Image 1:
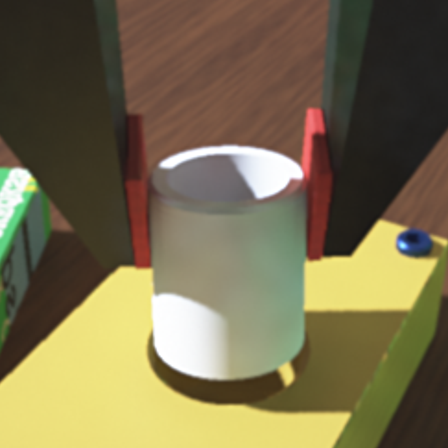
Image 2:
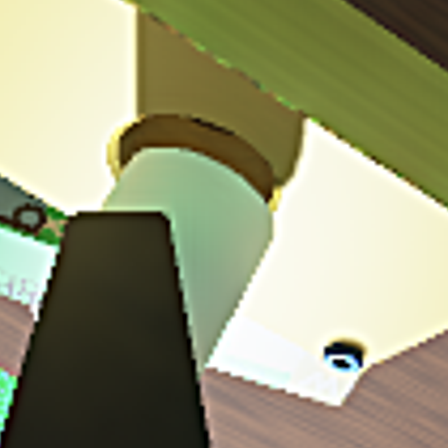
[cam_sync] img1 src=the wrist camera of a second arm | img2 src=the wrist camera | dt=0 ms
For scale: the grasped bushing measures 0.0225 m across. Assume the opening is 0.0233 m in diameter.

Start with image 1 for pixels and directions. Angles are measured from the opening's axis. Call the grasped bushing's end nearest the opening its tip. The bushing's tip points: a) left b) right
b
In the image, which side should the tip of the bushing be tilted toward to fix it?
Left
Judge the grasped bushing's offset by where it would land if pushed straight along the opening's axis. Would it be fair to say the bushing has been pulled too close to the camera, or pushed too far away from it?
pulled
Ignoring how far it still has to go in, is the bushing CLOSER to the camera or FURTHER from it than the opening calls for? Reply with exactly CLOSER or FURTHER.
CLOSER
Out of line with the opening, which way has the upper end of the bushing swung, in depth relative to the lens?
Away from the lens
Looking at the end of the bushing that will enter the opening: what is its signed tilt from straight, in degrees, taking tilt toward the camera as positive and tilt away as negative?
9°
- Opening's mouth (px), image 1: (229, 345)
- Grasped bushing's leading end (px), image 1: (230, 335)
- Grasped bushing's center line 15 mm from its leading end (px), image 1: (228, 248)
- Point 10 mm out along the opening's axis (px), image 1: (230, 296)
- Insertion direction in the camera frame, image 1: [-0.08, 0.83, 0.55]
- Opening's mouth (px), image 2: (192, 176)
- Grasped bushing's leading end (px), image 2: (199, 203)
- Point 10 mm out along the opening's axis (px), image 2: (171, 232)
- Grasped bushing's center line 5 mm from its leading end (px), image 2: (184, 230)
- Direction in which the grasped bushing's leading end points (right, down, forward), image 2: [0.44, -0.64, 0.64]
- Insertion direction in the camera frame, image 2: [0.29, -0.66, 0.69]
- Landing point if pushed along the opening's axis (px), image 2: (208, 180)
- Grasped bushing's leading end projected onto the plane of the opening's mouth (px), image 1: (229, 356)
